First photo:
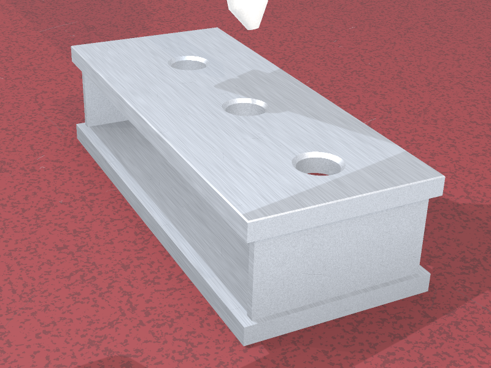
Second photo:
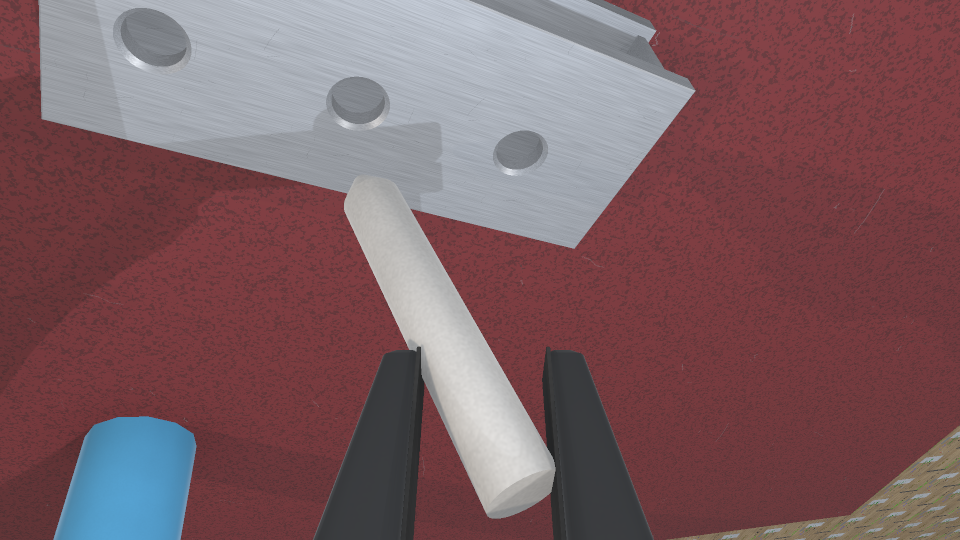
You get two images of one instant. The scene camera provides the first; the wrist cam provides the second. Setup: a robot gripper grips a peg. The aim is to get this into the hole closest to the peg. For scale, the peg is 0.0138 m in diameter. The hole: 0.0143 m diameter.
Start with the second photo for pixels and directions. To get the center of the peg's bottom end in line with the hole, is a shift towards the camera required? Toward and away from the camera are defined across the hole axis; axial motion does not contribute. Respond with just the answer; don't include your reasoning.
yes
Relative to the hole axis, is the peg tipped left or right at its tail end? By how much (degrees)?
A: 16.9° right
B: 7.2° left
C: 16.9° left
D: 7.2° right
A
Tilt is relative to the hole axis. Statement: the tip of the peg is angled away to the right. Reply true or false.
false
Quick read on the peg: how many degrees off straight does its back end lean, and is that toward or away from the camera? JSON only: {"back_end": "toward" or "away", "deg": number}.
{"back_end": "toward", "deg": 2.3}
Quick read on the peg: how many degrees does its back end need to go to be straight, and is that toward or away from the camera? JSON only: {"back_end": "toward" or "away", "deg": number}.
{"back_end": "away", "deg": 2.3}
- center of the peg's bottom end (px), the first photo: [253, 28]
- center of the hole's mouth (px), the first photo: [245, 106]
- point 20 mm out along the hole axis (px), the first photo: [247, 53]
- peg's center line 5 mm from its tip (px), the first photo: [250, 14]
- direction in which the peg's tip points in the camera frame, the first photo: [0.21, 0.93, 0.29]
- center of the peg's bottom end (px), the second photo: [361, 181]
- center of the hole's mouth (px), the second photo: [358, 104]
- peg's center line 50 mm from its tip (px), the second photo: [439, 330]
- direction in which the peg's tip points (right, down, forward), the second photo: [-0.42, -0.67, 0.61]
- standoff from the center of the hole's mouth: 28 mm
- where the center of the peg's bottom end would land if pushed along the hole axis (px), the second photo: [360, 114]
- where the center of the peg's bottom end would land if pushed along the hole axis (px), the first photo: [250, 104]
